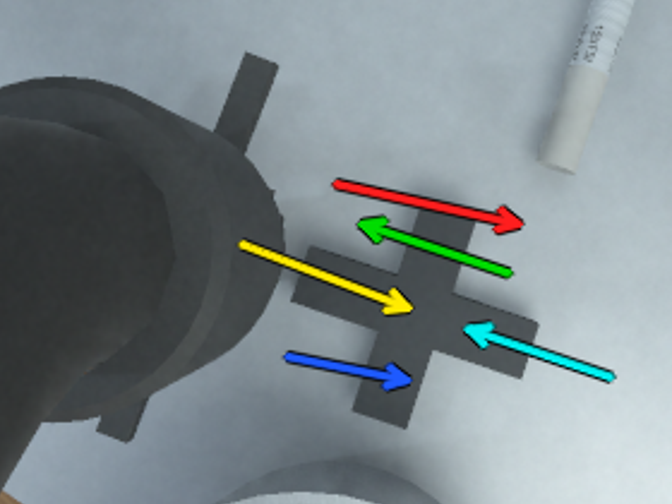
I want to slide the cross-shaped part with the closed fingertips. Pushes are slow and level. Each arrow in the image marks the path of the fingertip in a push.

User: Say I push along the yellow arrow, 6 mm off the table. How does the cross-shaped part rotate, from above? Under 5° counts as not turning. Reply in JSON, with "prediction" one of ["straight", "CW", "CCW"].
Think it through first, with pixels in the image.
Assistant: The push goes from (242, 244) to (407, 308).
In the image, it goes mostly right.
The center of mass is at (415, 311).
The push's line passes through the center of mass.
Pushing right, through the center of mass, slides it with almost no turn.
Answer: {"prediction": "straight"}
